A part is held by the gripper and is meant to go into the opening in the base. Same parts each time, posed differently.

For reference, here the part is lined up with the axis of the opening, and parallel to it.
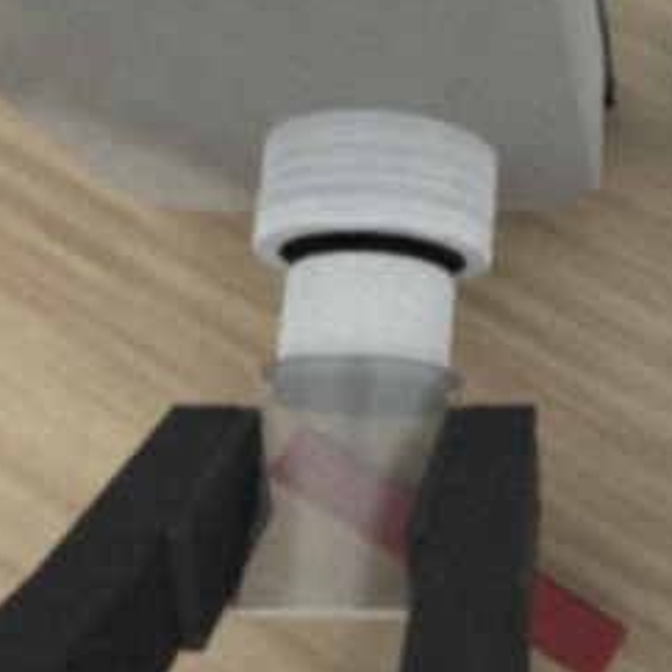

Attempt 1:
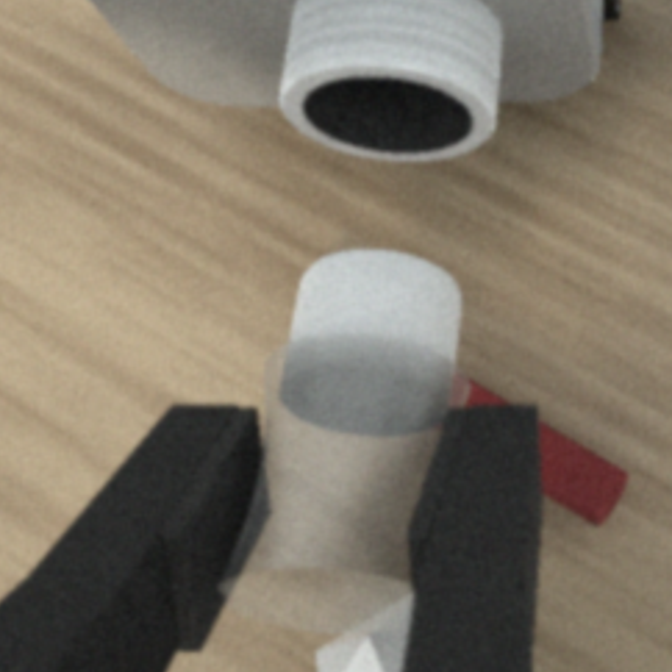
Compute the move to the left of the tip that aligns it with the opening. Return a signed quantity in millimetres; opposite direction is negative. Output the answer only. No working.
1.7
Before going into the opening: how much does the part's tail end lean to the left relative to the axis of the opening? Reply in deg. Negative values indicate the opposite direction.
2
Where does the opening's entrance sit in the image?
(388, 117)
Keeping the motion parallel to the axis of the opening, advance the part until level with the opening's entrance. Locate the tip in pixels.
(402, 115)

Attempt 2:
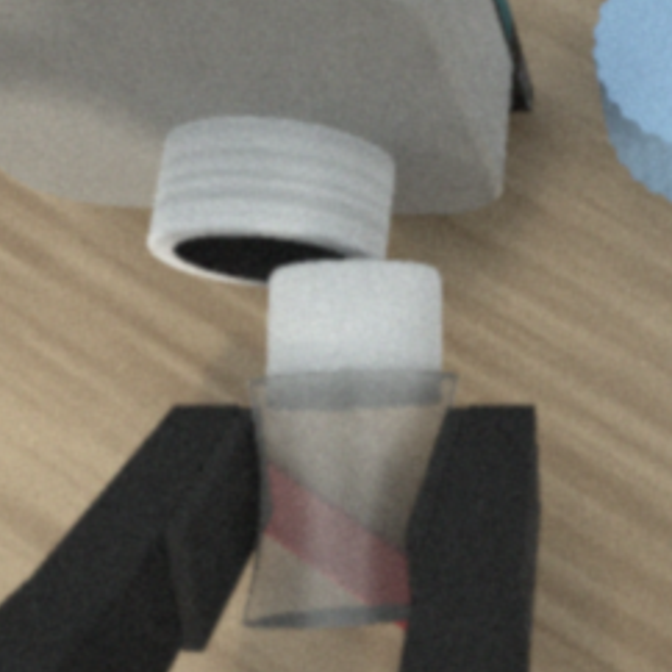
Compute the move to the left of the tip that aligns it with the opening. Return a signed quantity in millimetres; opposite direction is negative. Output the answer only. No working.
10.1
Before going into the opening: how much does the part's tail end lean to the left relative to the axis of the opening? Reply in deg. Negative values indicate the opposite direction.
-6
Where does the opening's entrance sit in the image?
(268, 260)
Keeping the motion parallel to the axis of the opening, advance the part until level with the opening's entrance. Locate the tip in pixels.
(359, 248)

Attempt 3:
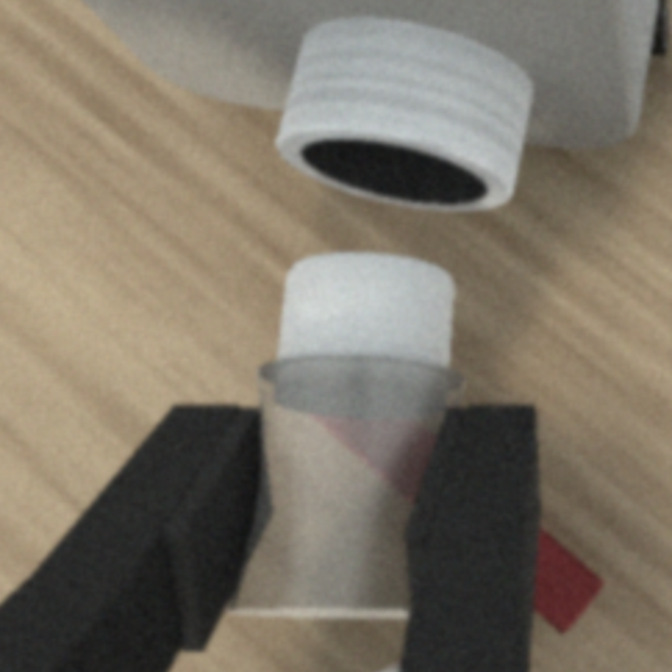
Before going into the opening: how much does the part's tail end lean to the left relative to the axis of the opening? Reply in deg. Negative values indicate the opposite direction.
-7
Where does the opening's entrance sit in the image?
(395, 173)
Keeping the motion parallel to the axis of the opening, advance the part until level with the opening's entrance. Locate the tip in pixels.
(392, 188)

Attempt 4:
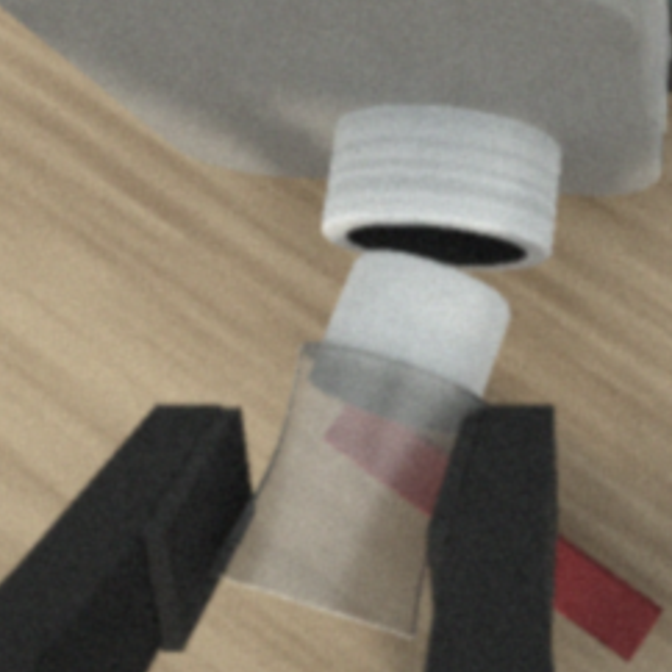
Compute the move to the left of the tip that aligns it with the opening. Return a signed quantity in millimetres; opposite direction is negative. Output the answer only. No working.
0.3
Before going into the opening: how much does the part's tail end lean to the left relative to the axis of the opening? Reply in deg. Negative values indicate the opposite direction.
13
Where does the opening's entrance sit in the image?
(437, 246)
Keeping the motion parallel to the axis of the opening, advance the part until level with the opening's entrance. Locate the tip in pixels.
(440, 242)

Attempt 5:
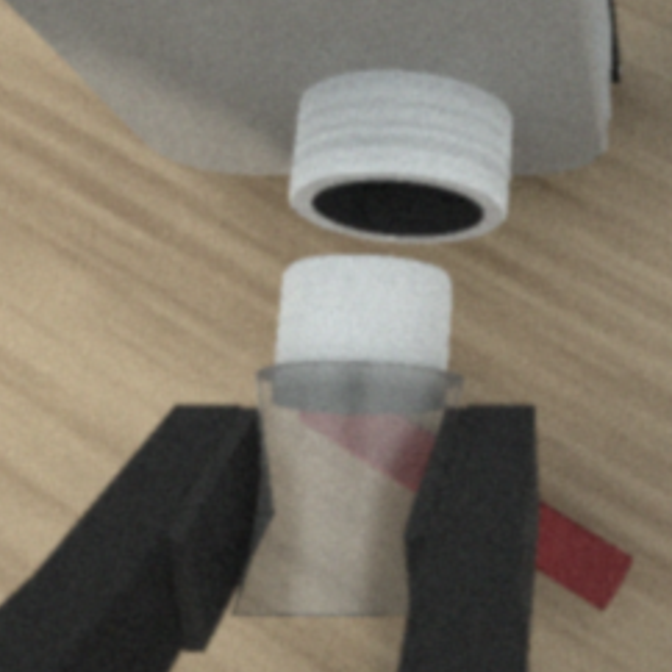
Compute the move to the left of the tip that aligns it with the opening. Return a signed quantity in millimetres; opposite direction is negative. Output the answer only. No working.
-2.8
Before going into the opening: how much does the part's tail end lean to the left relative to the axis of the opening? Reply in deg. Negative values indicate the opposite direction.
-1
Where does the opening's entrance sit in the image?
(399, 210)
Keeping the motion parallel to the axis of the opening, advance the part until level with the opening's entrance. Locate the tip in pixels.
(378, 178)

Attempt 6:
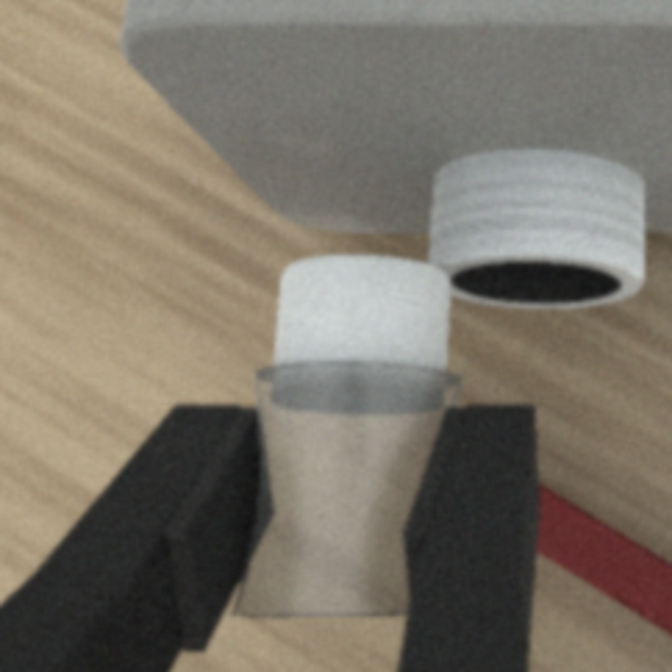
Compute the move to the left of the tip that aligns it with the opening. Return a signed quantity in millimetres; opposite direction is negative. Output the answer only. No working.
-20.4
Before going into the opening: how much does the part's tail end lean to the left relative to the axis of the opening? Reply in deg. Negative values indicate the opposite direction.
-1
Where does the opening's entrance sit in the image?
(536, 283)
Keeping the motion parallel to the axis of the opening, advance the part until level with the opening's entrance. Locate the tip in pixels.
(369, 253)

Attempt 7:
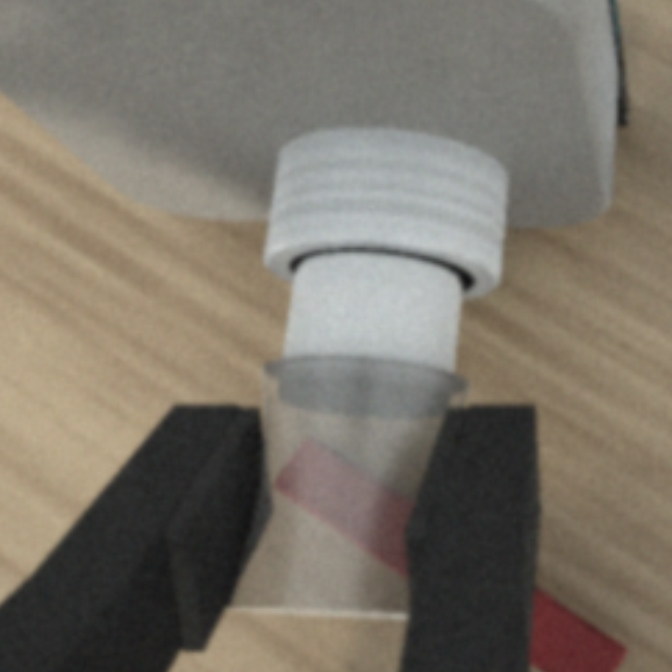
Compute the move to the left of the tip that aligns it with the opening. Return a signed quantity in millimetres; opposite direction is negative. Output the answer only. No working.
-0.3
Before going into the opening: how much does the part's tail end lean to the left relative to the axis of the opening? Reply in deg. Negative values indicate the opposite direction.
0
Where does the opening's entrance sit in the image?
(383, 275)
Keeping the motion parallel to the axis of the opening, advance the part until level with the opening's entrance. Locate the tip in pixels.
(380, 271)
